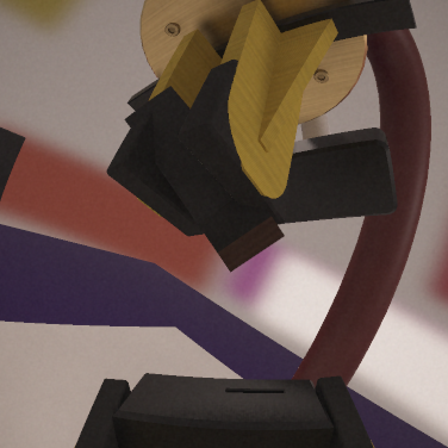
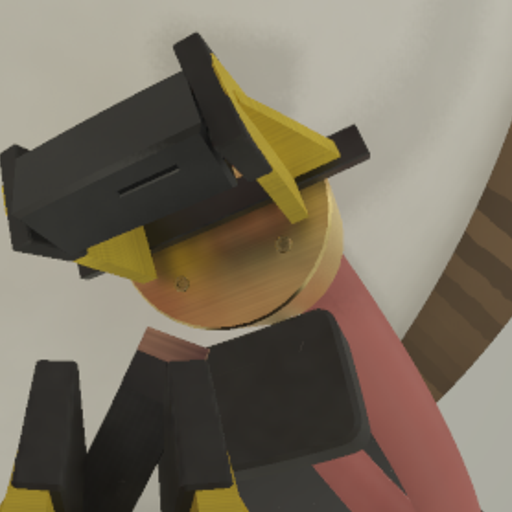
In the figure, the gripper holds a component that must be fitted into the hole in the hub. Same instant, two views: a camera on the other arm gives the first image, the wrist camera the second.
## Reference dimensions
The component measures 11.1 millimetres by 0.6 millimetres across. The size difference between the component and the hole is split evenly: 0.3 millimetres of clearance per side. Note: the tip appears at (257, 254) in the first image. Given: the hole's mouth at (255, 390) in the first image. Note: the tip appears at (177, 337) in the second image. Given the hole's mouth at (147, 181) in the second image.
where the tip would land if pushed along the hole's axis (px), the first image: (251, 401)

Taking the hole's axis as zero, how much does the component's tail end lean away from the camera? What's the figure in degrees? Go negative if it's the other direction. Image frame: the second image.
13.4

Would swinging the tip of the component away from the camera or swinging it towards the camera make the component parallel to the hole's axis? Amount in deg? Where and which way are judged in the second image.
13.4° away
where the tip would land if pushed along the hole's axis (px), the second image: (153, 195)

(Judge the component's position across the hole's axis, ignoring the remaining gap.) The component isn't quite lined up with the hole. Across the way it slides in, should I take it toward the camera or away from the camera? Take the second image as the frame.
toward

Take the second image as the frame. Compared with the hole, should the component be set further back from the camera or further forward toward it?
Further forward
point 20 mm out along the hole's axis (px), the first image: (260, 295)

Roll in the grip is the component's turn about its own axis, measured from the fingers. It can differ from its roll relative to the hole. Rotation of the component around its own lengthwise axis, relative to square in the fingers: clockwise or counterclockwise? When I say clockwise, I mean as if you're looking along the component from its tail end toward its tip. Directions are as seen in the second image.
counterclockwise
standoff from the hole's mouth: 27.8 mm

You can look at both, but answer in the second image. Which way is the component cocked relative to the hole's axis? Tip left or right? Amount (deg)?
32.6° right

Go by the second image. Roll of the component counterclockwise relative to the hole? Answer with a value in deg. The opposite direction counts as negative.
-1.9

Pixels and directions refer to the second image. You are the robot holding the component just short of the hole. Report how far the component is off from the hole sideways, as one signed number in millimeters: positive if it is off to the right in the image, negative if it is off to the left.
+0.7 mm

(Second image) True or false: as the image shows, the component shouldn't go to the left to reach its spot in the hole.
False
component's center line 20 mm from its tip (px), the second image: (121, 456)
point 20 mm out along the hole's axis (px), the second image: (163, 281)
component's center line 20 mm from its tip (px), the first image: (192, 161)
